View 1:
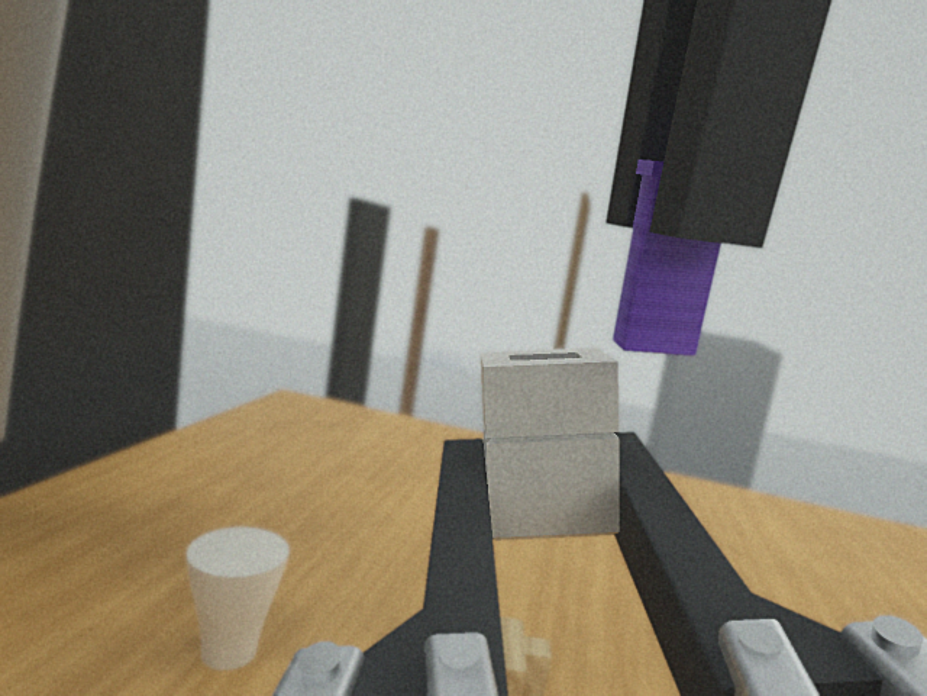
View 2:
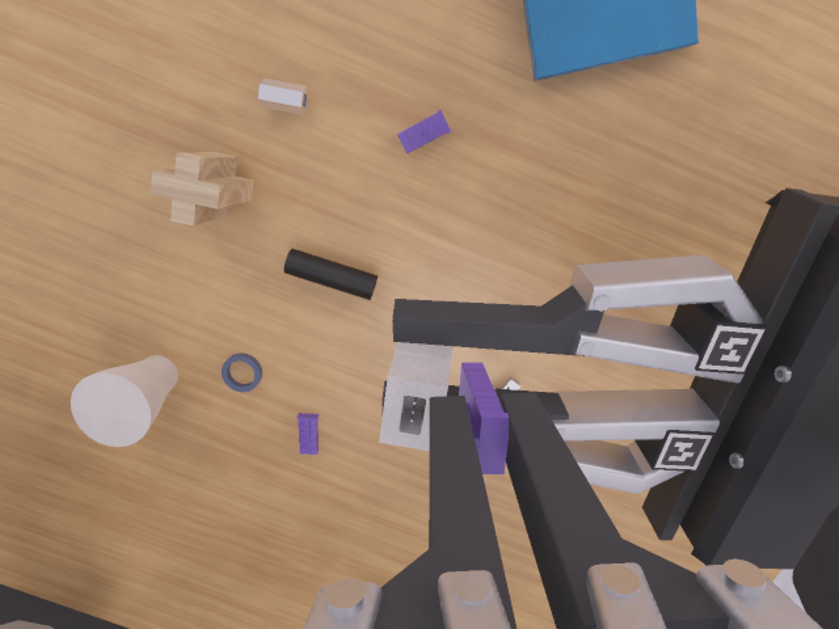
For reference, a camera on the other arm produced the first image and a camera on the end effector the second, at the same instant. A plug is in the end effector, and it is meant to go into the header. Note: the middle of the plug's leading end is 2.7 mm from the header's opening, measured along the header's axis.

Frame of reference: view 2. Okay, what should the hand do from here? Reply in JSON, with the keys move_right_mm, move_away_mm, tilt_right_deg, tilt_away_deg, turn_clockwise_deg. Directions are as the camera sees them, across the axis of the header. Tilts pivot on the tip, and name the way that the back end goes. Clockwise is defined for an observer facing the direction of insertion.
{"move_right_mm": -14.0, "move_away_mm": 14.5, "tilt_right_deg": -10, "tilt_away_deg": 8, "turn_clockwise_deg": 5}
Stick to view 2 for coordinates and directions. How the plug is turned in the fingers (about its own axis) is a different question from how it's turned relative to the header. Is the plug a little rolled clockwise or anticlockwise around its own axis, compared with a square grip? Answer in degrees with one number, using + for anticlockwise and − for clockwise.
-5
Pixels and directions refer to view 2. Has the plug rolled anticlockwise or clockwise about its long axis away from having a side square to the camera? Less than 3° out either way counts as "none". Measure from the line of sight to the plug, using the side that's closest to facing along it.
Clockwise
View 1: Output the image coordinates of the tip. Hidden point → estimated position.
[652, 348]
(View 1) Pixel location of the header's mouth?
[544, 356]
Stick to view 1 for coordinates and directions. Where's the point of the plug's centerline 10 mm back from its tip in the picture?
[665, 286]
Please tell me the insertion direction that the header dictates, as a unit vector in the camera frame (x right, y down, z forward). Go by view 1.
[0.04, 0.99, 0.15]
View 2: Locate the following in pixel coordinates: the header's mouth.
[412, 415]
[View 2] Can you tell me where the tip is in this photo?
[470, 383]
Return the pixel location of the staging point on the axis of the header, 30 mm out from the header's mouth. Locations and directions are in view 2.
[396, 499]
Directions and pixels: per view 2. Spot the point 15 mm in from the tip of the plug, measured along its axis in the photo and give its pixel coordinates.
[481, 414]
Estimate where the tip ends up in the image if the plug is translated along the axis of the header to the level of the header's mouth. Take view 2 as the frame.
[470, 377]
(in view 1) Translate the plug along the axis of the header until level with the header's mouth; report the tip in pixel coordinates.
[652, 365]
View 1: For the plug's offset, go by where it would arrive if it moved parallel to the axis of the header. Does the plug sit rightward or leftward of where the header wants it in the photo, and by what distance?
Rightward, 17.8 mm
